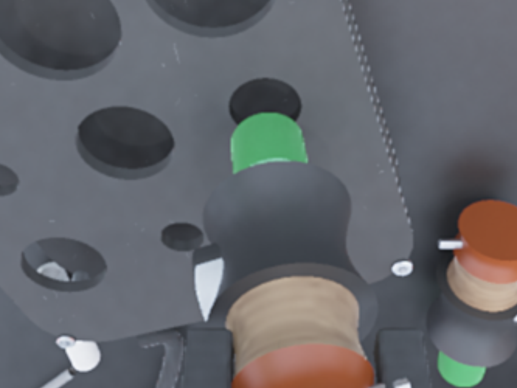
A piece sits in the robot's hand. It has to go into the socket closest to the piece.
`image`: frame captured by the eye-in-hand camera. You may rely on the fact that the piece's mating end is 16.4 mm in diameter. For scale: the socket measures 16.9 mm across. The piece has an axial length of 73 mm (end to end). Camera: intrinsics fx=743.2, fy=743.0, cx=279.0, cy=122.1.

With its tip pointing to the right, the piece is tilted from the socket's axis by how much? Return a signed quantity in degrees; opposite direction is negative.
-5
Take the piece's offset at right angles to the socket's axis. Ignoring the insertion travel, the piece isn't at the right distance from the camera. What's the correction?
Bring it closer to the camera.
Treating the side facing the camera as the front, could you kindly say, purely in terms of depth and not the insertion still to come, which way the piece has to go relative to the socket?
Toward the front
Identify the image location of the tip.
[266, 139]
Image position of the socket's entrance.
[265, 107]
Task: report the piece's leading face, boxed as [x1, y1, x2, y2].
[232, 112, 300, 165]
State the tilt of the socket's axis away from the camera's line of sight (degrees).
39
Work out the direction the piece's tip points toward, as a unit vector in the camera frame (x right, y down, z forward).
[-0.11, -0.62, 0.77]
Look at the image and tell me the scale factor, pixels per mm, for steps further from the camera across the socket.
3.4
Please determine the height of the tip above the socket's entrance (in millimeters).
6.2
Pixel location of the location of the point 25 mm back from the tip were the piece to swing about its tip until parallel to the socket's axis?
[268, 221]
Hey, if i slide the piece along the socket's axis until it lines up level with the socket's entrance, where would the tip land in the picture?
[266, 122]
